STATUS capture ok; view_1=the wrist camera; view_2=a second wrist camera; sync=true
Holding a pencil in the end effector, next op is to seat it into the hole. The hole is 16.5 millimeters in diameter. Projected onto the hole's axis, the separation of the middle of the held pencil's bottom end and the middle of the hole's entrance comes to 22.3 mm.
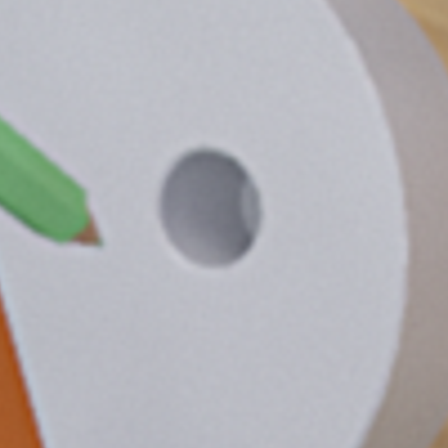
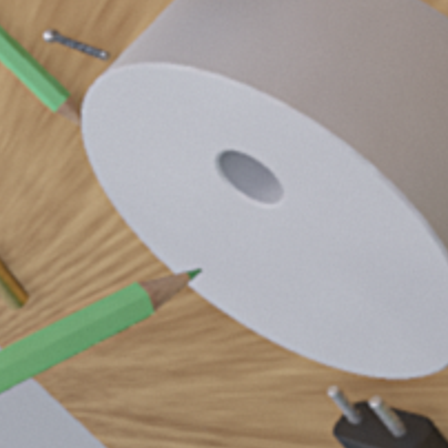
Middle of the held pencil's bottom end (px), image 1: (101, 244)
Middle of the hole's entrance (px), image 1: (206, 209)
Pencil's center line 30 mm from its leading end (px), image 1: (15, 175)
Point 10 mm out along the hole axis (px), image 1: (174, 211)
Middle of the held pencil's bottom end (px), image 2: (201, 269)
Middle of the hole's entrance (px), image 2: (248, 179)
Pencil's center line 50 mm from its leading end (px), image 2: (1, 371)
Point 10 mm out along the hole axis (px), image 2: (221, 210)
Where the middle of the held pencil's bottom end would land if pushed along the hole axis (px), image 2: (262, 199)
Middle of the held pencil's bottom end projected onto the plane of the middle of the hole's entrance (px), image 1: (178, 238)

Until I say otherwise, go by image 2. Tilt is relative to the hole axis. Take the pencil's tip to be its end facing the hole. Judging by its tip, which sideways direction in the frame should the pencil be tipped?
Left

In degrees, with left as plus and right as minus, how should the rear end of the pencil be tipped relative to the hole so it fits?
-20°

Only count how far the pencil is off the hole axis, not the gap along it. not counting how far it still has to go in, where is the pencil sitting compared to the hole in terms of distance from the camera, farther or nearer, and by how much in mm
farther, 3.4 mm

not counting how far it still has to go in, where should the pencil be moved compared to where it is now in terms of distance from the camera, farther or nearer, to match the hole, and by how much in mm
nearer, 3.4 mm

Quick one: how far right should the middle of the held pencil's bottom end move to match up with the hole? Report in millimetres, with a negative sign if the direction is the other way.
-5.2

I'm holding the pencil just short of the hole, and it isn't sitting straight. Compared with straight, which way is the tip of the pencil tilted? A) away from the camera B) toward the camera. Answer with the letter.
A

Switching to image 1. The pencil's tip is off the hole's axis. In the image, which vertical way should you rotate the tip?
Up
